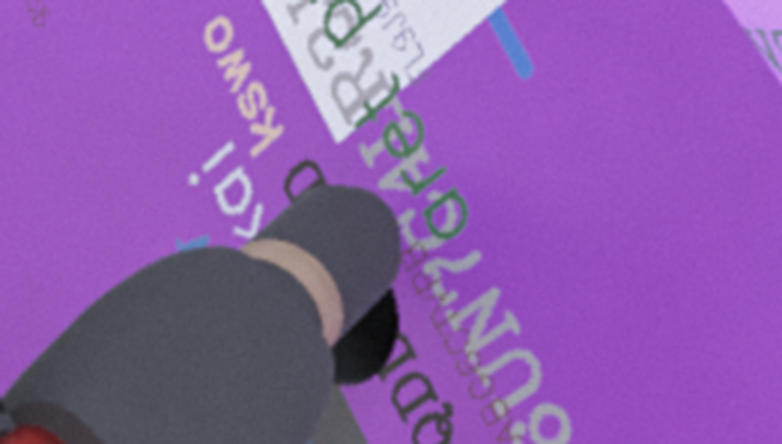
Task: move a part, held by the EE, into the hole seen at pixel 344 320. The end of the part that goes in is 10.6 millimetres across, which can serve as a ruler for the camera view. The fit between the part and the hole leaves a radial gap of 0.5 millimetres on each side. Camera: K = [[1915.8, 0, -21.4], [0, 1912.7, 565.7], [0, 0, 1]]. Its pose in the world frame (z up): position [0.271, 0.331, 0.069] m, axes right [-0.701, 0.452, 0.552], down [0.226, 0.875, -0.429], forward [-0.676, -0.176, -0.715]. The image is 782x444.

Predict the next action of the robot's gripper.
Swing the part's back end 24 degrees toward the top of the picture and 5 degrees to the far side, pivoting on its tip. Shift the part 0.76 cm toward the bottom of the picture and 0.55 cm to the far side. Then push it straight in.
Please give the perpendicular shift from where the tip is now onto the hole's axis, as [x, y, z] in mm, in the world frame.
[0.3, 4.1, -8.4]
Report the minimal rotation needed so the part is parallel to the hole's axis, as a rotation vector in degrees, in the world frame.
[-1, -7, -23]
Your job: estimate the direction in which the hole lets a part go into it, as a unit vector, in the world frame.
[-1.00, 0.08, 0.00]
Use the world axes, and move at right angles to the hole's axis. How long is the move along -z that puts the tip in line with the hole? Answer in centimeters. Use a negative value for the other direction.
+0.84
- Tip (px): (358, 228)
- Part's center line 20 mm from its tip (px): (238, 341)
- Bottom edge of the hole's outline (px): (348, 386)
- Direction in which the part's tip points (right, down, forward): [0.58, -0.54, 0.61]
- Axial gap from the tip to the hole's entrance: 0.46 cm
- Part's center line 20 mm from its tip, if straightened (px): (199, 238)
